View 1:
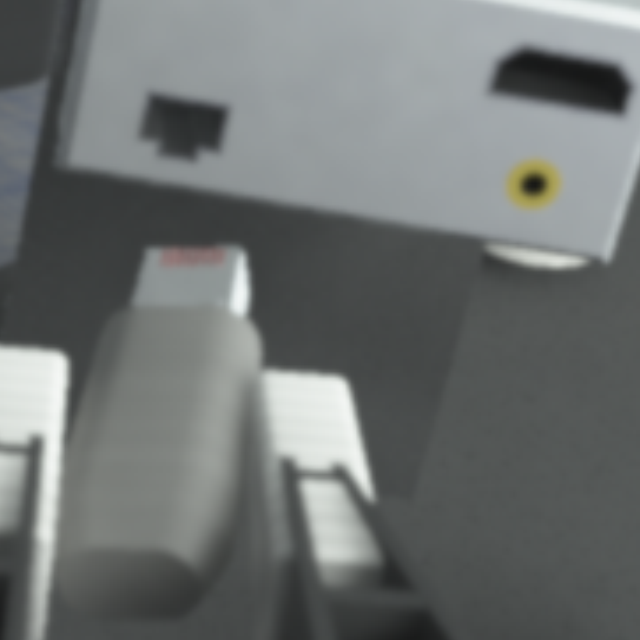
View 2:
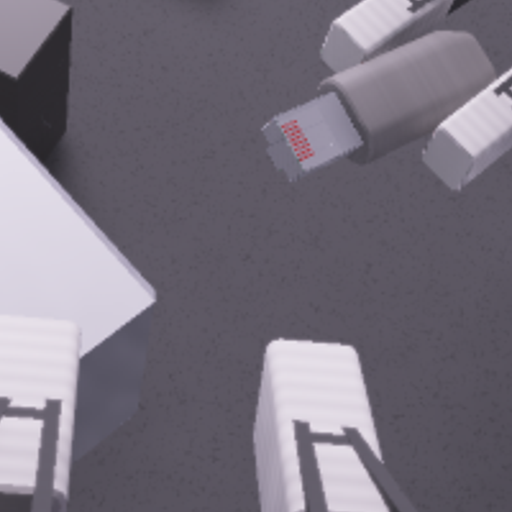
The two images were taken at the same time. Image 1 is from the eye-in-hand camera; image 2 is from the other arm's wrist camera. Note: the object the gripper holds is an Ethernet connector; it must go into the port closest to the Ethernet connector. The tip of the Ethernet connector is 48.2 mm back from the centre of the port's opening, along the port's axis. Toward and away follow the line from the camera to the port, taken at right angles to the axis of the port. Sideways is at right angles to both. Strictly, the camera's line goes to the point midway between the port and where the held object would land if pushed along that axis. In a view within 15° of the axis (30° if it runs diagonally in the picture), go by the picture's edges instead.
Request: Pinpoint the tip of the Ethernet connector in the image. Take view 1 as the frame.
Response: (198, 270)

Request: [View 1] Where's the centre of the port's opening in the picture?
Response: (184, 122)

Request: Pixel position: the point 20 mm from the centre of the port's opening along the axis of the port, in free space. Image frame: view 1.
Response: (188, 180)

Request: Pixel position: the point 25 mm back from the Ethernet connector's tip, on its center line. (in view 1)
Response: (168, 402)

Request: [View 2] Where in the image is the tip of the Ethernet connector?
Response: (282, 150)

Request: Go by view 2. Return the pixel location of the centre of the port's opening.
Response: (83, 299)

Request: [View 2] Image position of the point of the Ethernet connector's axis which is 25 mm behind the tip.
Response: (381, 104)

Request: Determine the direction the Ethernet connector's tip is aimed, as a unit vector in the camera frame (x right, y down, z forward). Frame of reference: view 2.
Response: [-0.82, 0.28, -0.49]

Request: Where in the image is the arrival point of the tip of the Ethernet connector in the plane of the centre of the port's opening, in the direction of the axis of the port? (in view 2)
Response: (84, 295)

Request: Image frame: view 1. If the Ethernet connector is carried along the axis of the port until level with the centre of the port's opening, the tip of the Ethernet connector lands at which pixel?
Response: (186, 112)

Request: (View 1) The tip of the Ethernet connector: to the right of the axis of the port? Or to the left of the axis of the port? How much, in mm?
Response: 0.4 mm right

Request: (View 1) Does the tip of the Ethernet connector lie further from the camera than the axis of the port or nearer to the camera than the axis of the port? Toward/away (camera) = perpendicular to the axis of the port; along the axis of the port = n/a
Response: nearer

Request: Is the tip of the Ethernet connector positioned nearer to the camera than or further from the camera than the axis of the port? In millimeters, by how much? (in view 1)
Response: 1.6 mm nearer

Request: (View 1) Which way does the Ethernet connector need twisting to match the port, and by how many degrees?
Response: Clockwise, 17.9°

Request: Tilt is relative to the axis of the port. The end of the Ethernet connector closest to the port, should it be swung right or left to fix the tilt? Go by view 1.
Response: It should be swung left.

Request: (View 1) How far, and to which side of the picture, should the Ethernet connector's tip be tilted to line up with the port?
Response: 9.6° to the left

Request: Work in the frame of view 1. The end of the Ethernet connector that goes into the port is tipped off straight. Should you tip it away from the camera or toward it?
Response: away
